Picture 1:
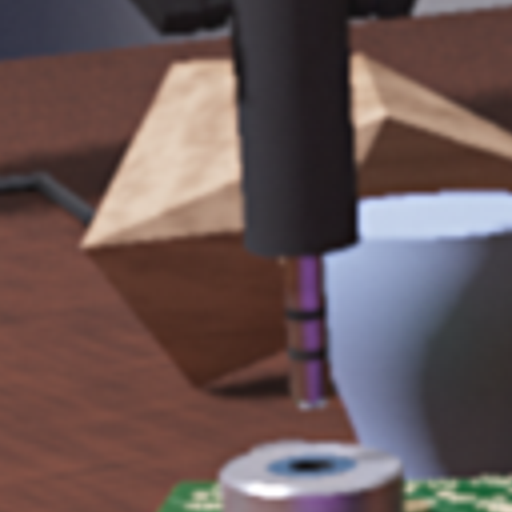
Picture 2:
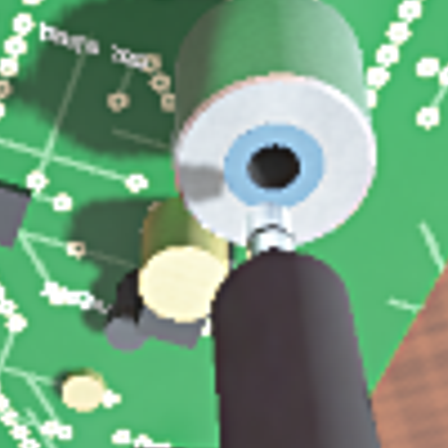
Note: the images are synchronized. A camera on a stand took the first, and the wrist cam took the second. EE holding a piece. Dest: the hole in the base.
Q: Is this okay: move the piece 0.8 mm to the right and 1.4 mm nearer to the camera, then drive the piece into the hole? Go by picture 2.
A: No. Swing the piece's rear end 2° to the left and 5° further from the camera, pivoting on its tip. Then make that move, and push it straight in.
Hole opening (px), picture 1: (311, 466)
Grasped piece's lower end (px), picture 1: (312, 402)
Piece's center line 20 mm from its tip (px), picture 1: (298, 172)
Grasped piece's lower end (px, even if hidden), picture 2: (266, 219)
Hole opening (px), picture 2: (273, 167)
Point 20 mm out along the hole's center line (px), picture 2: (284, 317)
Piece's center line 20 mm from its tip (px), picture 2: (286, 357)
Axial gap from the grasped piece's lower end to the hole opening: 5.1 mm
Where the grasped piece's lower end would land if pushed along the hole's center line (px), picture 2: (264, 184)
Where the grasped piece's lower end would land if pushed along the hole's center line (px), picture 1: (315, 461)
